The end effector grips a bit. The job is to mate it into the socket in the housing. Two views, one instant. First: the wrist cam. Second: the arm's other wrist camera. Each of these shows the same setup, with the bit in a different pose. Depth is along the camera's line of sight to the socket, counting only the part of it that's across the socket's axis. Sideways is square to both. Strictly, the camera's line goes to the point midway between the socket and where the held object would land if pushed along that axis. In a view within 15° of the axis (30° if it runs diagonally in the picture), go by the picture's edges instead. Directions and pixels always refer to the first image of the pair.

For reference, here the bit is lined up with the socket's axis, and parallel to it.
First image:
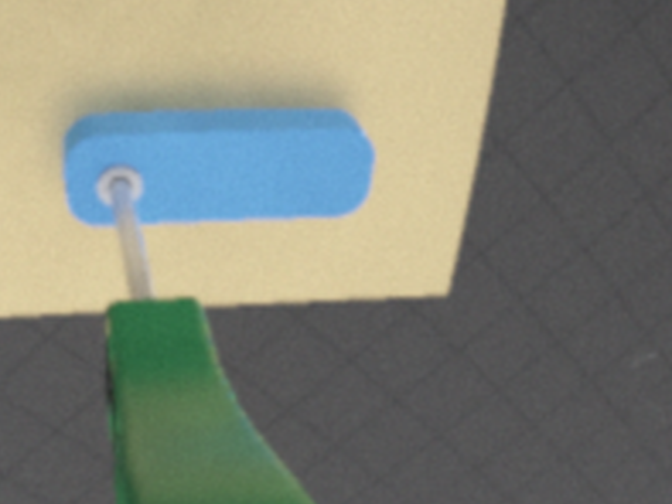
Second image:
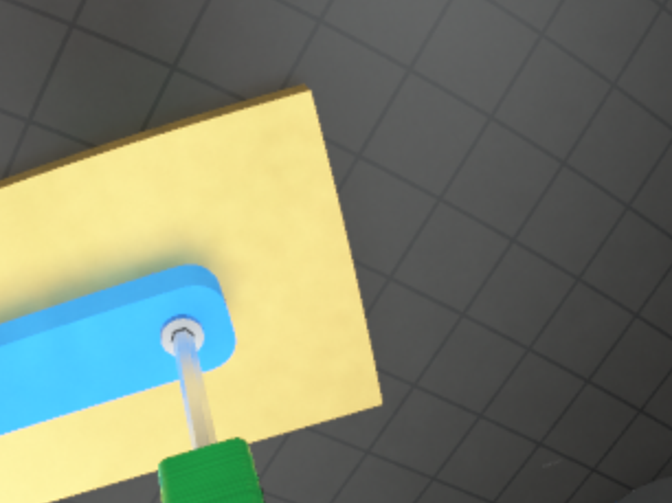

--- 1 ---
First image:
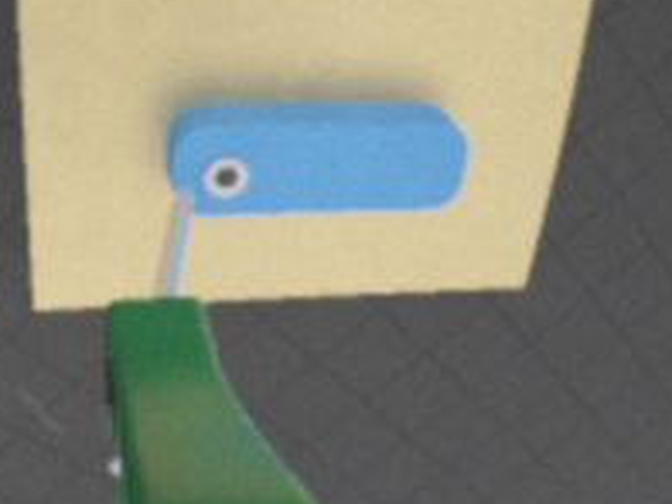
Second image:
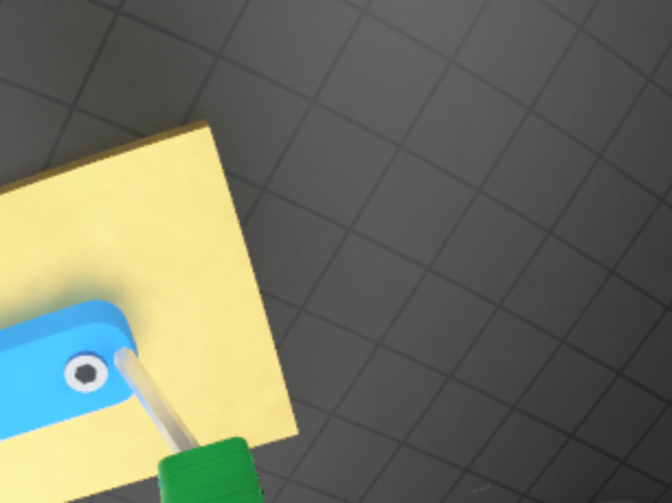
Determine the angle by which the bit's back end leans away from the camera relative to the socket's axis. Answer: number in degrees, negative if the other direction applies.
-6
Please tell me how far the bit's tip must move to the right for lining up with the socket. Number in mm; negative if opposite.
10
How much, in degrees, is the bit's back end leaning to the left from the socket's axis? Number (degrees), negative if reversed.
13
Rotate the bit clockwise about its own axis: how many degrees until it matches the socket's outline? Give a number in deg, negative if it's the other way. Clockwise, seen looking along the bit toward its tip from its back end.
11
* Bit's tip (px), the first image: [184, 196]
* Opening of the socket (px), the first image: [226, 177]
